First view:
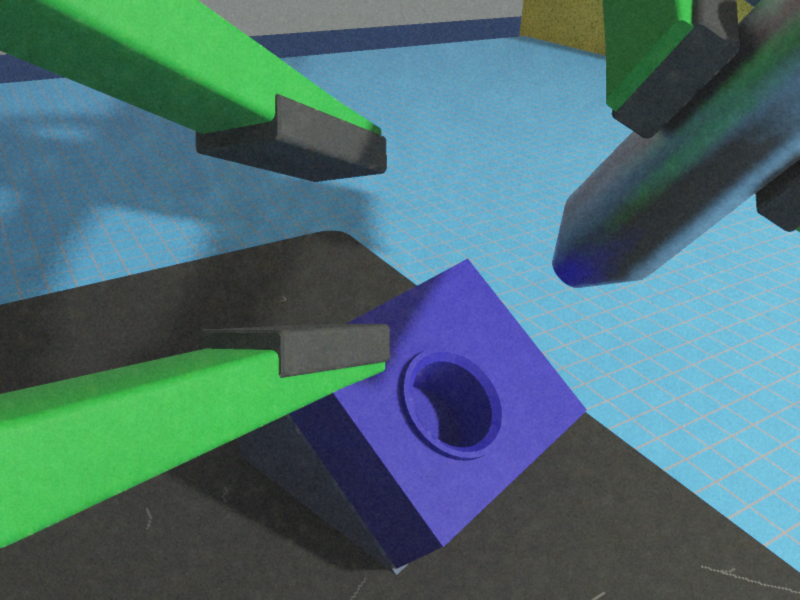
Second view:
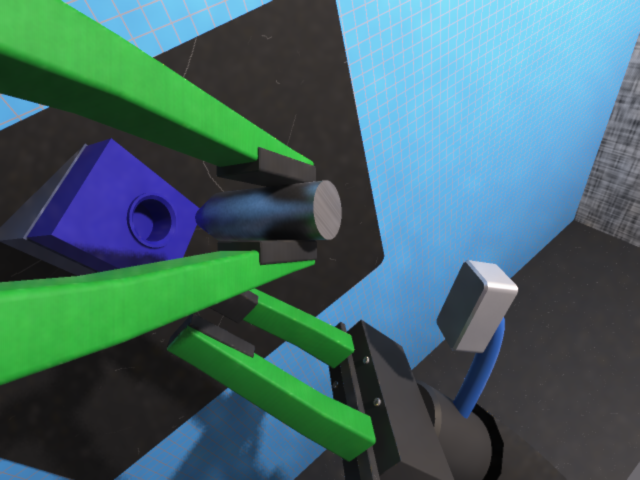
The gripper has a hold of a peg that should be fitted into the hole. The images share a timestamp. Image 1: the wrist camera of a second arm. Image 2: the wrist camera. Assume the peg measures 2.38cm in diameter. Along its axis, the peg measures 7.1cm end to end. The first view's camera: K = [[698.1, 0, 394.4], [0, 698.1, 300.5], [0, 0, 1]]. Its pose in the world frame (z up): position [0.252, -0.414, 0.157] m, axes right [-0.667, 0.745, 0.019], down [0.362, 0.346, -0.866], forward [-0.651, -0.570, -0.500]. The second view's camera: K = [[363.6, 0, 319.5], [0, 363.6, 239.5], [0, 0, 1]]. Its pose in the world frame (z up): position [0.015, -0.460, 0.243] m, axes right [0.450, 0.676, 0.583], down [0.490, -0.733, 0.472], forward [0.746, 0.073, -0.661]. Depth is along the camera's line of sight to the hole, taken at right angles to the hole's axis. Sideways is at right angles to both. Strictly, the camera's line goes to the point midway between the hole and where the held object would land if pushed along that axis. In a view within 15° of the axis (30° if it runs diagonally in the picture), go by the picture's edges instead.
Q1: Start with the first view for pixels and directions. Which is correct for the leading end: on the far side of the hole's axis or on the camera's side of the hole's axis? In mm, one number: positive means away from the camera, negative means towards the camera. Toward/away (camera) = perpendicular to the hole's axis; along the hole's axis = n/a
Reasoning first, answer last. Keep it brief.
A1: The first view: leading end at x=569, y=270, hole at x=456, y=400
The second view: leading end at x=202, y=218, hole at x=155, y=220
Let g be the gap along the axis, d the offset away from the first view's camera, and s the offset downward in the first view
s ≈ -7.6 mm
In the first view it looks 38.5 mm out along the axis: 0.65 g + 0.76 d + 0.02 s = 38.5
In the second view it looks 21.5 mm out along the axis: 0.59 g - 0.65 d + 0.47 s = 21.5
Solving: g = 50.7 mm, d = 7.5 mm
Final answer: +7.5
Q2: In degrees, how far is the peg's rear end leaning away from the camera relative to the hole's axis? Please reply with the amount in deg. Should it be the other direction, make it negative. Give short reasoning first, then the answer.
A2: If it were straight, the peg would be seen about 54° from end-on
It's seen about 53° from end-on
Its rear end leans 54 - 53 = 1° towards the camera, so its leading end points away from the camera
Final answer: -1
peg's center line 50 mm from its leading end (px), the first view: x=743, y=114
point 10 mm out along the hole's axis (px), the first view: x=476, y=385
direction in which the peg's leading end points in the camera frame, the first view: [-0.43, 0.51, 0.74]
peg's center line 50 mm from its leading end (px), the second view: x=285, y=212
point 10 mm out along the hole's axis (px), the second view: x=166, y=218
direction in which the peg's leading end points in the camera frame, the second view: [-0.87, 0.02, 0.49]
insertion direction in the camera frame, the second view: [-0.87, 0.05, 0.49]
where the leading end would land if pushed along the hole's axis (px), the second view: x=139, y=225
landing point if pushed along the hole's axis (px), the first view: x=455, y=365
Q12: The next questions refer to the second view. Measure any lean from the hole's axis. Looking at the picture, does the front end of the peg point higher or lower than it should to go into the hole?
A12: higher
